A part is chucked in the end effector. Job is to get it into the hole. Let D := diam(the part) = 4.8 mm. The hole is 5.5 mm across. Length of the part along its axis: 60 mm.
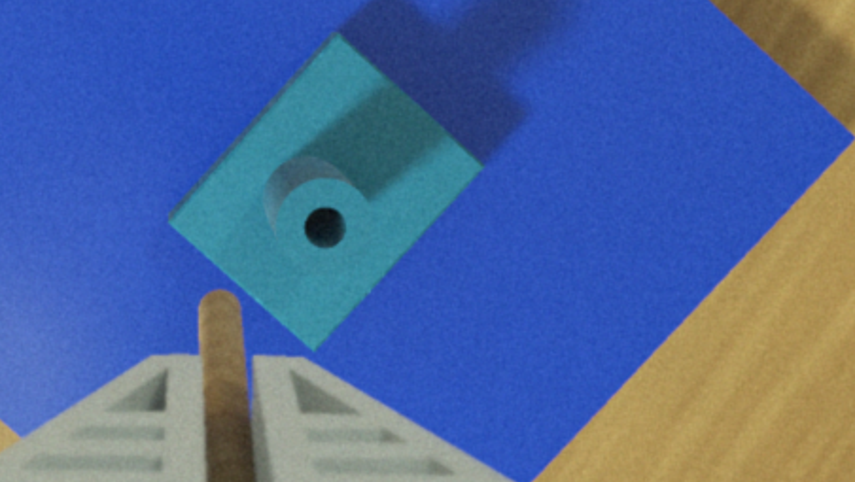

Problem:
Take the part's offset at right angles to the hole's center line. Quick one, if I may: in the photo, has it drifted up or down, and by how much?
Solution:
Down, 6 mm
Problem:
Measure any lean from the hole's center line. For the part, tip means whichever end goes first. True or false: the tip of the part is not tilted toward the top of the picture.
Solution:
False
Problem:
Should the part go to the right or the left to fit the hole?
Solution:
It should go to the right.
